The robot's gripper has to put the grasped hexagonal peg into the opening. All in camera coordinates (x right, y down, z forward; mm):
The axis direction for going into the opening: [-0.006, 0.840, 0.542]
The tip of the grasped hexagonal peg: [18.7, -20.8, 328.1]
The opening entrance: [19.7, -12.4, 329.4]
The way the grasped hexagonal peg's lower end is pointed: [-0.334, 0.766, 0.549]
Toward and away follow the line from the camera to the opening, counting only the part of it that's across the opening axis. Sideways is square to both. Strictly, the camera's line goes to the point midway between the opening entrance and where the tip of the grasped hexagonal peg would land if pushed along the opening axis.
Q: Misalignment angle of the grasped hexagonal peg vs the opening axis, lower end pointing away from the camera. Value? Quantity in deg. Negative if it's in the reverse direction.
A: 1
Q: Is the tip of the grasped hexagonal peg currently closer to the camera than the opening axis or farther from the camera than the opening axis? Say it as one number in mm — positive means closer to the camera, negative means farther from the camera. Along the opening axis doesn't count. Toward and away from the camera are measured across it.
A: -3.4
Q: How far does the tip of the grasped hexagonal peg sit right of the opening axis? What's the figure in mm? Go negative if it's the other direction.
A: -1.3
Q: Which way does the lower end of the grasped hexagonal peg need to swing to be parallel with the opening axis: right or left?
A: right
